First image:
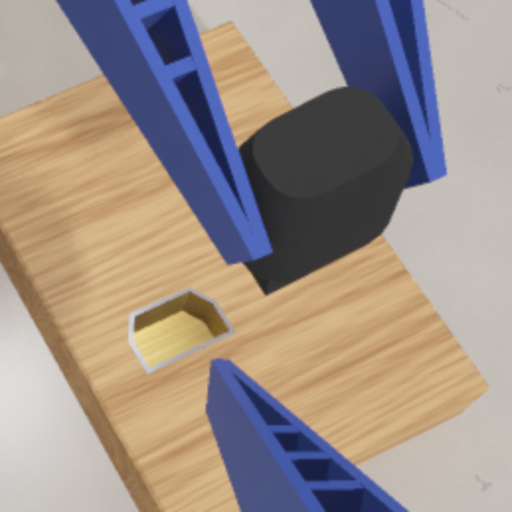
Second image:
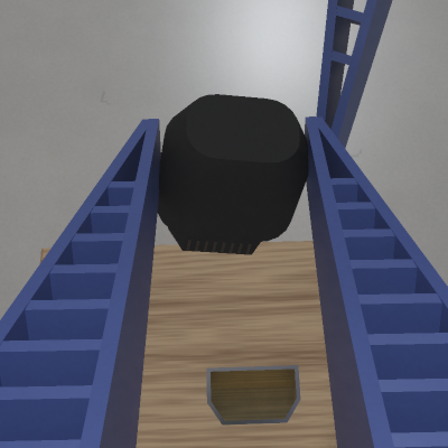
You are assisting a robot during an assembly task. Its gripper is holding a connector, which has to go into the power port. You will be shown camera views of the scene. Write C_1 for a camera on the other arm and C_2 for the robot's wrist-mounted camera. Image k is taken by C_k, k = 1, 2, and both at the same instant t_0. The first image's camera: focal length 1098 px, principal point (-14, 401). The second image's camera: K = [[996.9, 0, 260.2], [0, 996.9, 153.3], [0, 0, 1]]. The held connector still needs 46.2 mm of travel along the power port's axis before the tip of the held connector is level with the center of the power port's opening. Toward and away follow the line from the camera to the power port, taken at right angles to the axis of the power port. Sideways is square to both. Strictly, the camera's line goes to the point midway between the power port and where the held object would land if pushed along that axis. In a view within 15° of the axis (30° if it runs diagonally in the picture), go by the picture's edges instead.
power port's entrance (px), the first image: (175, 326)
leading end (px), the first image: (298, 243)
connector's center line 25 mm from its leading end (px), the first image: (320, 158)
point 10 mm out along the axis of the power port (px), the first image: (184, 303)
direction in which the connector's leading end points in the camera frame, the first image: [0.16, 0.30, 0.94]
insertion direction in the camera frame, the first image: [0.01, 0.35, 0.94]
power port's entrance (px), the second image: (253, 394)
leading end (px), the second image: (217, 227)
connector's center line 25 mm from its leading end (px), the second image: (239, 144)
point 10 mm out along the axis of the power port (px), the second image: (254, 374)
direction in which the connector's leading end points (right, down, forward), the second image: [-0.17, 0.58, 0.80]
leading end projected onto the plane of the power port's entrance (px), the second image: (221, 344)
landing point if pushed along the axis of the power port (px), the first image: (235, 362)
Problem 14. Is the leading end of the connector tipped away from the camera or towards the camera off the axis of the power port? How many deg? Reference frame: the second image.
away, 1°
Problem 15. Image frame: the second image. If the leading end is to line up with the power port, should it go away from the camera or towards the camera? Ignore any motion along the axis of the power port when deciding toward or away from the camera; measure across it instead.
towards
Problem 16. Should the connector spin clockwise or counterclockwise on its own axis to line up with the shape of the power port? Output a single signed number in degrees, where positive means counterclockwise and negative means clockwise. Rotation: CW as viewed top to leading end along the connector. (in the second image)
+1
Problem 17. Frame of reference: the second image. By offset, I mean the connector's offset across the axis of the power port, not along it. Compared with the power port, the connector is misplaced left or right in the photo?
Left
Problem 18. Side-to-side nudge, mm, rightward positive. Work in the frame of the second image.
6.6 mm
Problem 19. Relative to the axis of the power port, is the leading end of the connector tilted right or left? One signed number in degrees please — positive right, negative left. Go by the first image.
+6
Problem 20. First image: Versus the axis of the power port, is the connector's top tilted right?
no
